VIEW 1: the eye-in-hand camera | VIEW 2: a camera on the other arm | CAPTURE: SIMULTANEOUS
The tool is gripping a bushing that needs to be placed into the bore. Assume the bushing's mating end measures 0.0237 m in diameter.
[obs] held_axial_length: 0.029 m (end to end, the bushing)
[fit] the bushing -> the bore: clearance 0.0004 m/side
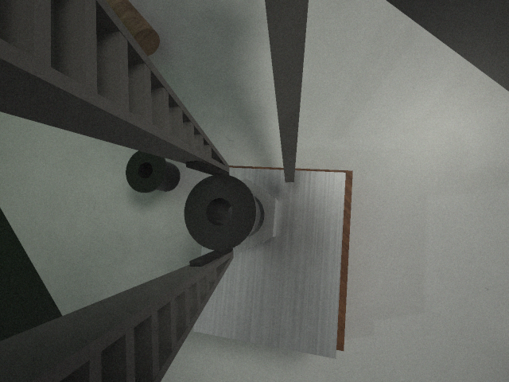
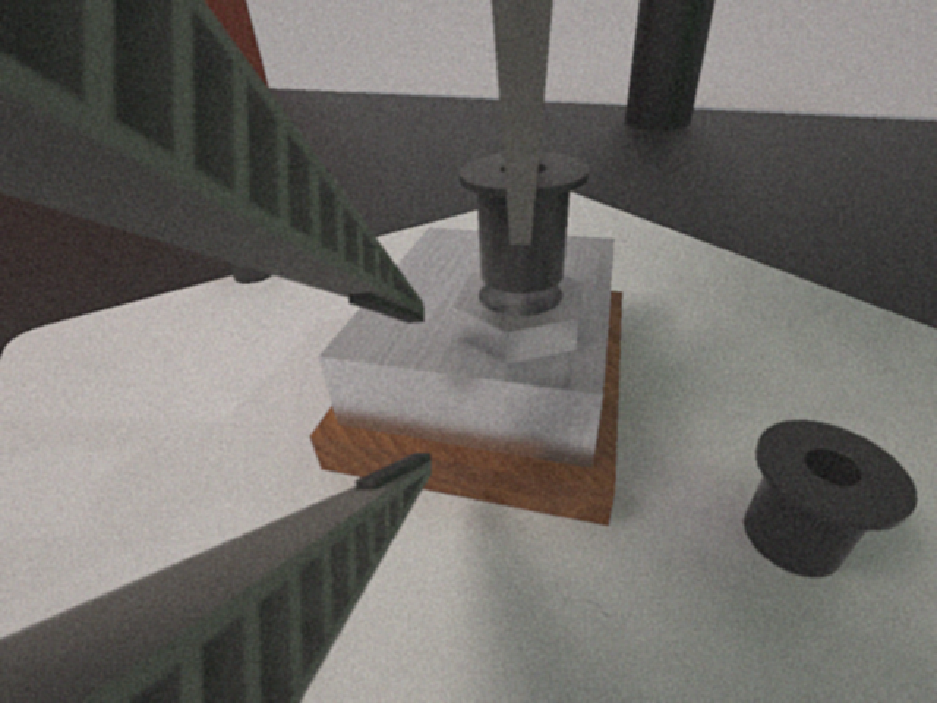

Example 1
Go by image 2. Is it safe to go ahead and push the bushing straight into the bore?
Yes. It's lined up and straight, so push it straight in.
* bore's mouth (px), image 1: [242, 214]
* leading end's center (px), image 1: [238, 214]
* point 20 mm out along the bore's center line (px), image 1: [231, 213]
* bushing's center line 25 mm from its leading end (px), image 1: [221, 212]
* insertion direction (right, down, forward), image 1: [0.22, 0.12, 0.97]
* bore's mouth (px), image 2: [520, 294]
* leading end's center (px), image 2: [521, 272]
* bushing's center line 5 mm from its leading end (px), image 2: [521, 256]
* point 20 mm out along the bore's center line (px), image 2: [521, 228]
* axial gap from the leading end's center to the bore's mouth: 7.0 mm
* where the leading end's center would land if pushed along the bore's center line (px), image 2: [521, 294]
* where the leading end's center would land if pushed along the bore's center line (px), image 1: [241, 214]

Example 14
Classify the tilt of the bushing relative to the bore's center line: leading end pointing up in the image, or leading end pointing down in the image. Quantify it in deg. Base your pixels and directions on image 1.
0.0°
